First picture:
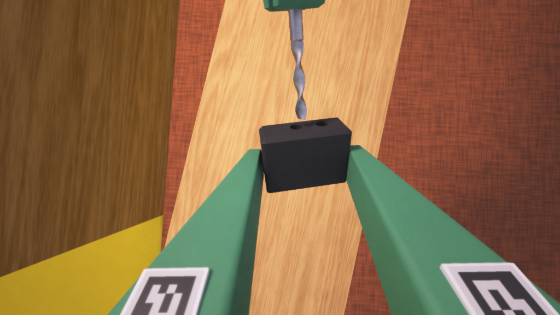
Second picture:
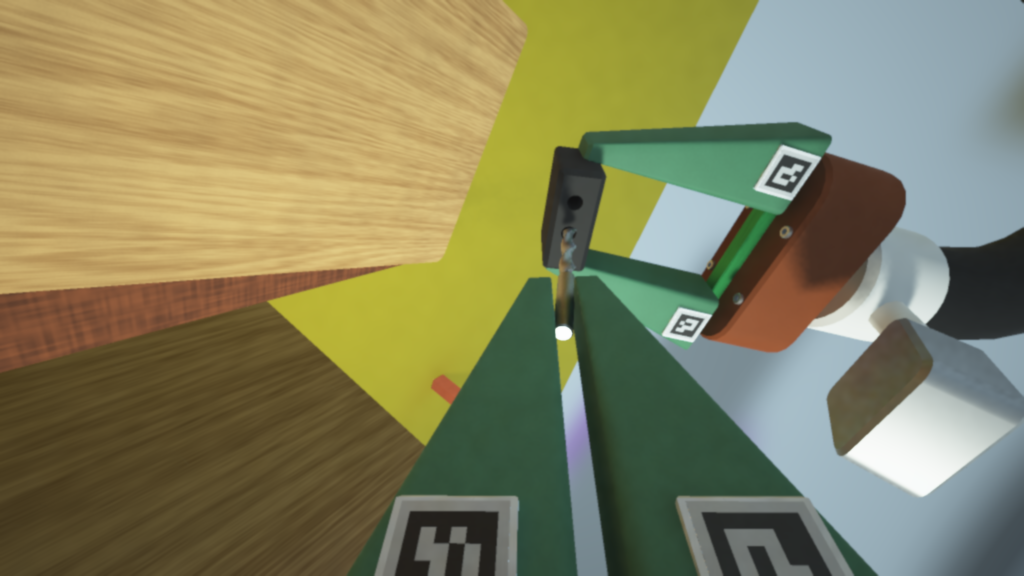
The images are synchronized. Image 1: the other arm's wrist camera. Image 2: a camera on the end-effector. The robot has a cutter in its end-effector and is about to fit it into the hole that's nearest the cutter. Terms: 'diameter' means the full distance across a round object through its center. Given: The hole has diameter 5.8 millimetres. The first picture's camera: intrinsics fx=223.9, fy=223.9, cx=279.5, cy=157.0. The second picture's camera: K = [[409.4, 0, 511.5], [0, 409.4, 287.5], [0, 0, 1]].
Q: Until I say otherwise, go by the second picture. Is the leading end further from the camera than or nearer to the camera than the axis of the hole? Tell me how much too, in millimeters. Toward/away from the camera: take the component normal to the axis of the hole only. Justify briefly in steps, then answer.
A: The second picture: leading end at (569, 231), hole at (568, 233)
The first picture: leading end at (301, 118), hole at (296, 126)
Let g be the gap along the axis, d the offset away from the second picture's camera, and s the offset to the right in the second picture
s ≈ 0.5 mm
In the second picture it looks -0.8 mm out along the axis: 0.45 g + 0.89 d = -0.8
In the first picture it looks 3.7 mm out along the axis: 0.91 g - 0.21 d - 0.35 s = 3.7
Solving: g = 3.6 mm, d = -2.7 mm
Answer: 2.7 mm nearer
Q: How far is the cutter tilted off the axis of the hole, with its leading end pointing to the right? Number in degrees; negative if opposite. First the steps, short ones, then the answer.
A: Leading end at (569, 231)
50 mm back along its center line: (564, 313)
If it were straight, that would be at (585, 313)
The difference has a component of 20.6 px to the left
At about 3.73 px/mm, that's 20.6 / 3.73 = 5.5 mm
Its tail end leans asin(5.5 / 50) = 6° that way, so its leading end points to the right
Answer: 6
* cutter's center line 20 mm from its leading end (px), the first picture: (298, 72)
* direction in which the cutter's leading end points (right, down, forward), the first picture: [0.10, 0.90, 0.43]
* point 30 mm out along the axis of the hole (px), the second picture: (576, 275)
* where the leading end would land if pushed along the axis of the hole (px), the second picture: (568, 226)
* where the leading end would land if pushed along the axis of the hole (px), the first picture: (301, 125)
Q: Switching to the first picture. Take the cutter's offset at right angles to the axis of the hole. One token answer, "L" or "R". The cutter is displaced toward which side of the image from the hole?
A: R
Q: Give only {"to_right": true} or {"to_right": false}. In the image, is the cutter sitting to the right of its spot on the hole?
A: {"to_right": true}
